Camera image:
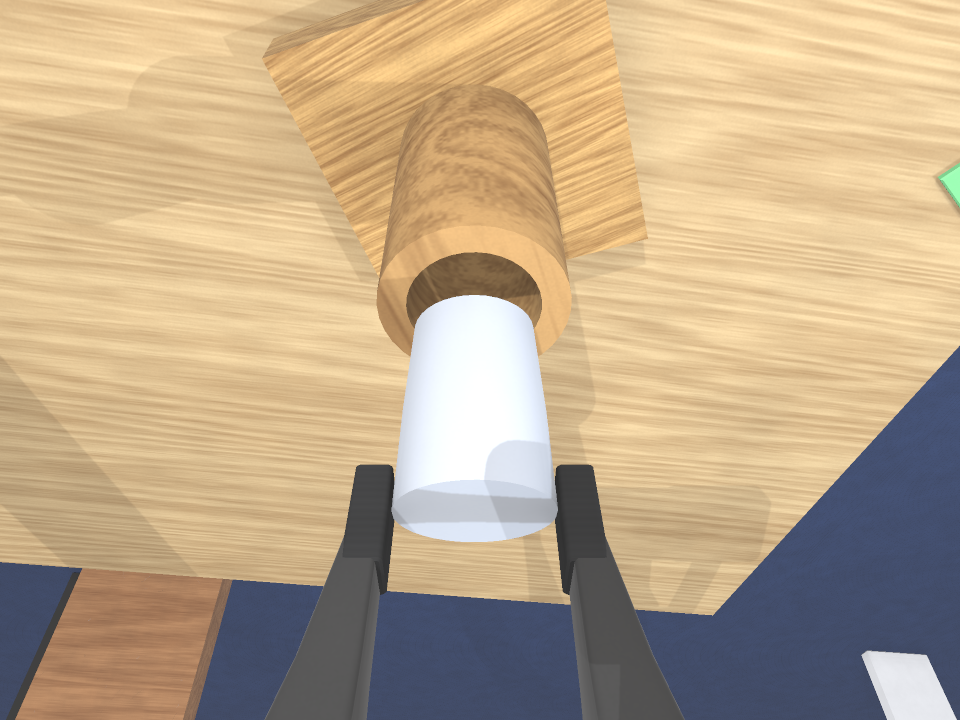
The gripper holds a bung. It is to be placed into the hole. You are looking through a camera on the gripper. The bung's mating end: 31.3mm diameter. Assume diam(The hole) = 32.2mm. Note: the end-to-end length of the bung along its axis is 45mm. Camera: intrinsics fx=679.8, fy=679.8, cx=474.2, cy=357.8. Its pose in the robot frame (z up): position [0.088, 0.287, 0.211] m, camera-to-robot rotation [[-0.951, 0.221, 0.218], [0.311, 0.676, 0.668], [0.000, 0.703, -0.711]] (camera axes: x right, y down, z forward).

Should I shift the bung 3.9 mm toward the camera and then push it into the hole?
Not yet. Tilt the bung's tail end 11° toward the camera, pivoting on its leading end. Then make that move, and push it straight in.
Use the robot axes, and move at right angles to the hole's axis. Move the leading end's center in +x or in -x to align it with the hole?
-x
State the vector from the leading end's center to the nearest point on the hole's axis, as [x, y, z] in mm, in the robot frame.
[-1.2, -3.7, 0.0]
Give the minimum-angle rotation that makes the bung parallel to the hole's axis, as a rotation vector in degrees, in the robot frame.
[11, -3, 0]
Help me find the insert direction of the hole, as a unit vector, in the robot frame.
[0.00, 0.00, -1.00]
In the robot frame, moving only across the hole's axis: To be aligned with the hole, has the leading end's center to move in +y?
no
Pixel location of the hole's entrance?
(474, 307)
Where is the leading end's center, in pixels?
(474, 332)
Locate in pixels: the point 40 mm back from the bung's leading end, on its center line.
(474, 491)
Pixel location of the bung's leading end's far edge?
(474, 365)
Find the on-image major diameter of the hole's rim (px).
135 px
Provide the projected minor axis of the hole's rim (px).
103 px
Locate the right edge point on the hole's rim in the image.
(541, 307)
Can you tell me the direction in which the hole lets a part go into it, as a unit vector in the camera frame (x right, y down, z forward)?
[0.00, -0.70, 0.71]
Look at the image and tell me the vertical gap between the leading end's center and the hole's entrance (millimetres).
4.5 mm
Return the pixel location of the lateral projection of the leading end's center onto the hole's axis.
(474, 320)
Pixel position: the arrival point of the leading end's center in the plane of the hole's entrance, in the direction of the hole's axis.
(474, 320)
